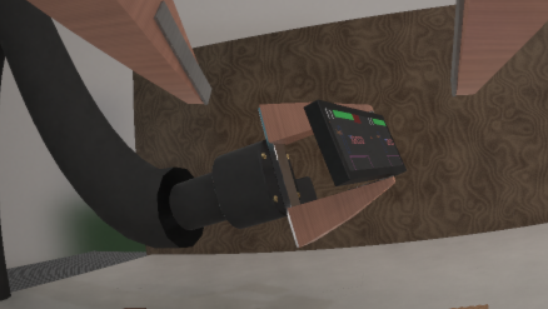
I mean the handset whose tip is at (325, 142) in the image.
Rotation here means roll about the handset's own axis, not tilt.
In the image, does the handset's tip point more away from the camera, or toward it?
toward
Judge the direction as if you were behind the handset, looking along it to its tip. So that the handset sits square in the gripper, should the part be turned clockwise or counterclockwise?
counterclockwise
